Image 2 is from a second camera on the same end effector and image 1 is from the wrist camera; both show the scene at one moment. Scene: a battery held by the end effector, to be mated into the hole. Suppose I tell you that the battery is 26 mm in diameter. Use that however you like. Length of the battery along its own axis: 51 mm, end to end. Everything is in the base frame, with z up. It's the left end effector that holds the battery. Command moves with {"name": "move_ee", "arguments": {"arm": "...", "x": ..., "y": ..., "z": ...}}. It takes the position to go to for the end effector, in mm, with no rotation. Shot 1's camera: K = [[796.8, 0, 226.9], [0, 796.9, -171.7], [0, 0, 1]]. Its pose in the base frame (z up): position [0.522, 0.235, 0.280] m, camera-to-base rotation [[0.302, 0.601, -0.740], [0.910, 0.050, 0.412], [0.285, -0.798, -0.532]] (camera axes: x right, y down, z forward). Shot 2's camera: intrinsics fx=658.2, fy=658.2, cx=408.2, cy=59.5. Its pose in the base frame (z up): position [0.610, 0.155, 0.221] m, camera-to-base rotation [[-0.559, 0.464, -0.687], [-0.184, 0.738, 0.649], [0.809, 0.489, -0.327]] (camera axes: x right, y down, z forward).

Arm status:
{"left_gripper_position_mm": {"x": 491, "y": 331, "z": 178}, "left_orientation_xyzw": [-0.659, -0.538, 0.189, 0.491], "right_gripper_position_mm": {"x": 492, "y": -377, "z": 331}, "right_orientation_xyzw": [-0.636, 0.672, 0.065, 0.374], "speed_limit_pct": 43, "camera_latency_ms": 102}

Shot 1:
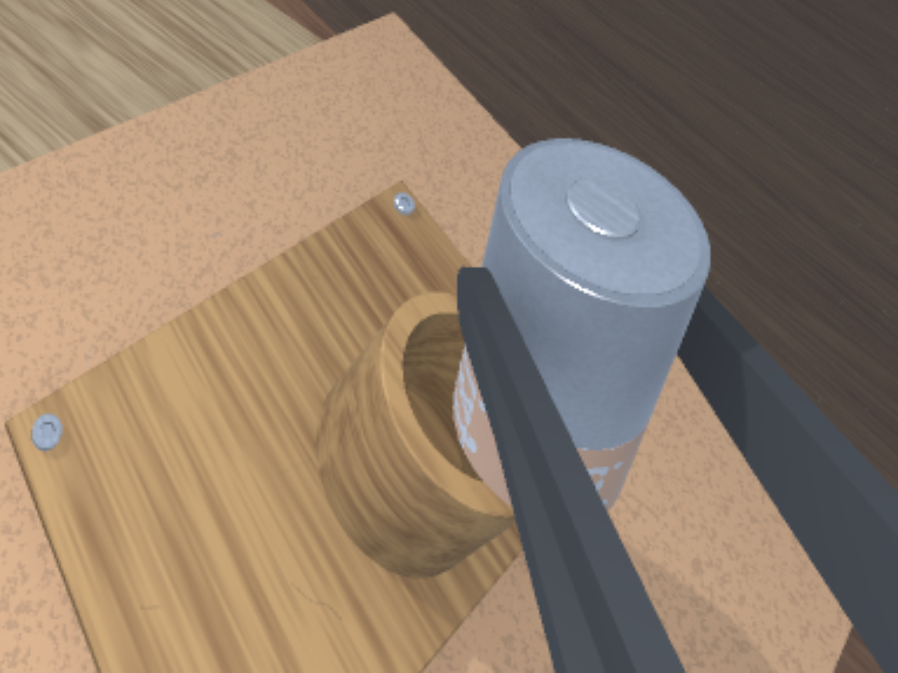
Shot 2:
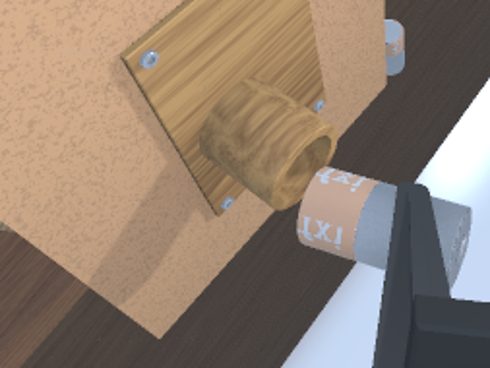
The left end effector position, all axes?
{"x": 491, "y": 331, "z": 178}

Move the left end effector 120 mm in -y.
{"name": "move_ee", "arguments": {"arm": "left", "x": 491, "y": 211, "z": 178}}

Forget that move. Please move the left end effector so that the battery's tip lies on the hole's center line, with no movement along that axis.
{"name": "move_ee", "arguments": {"arm": "left", "x": 481, "y": 332, "z": 178}}
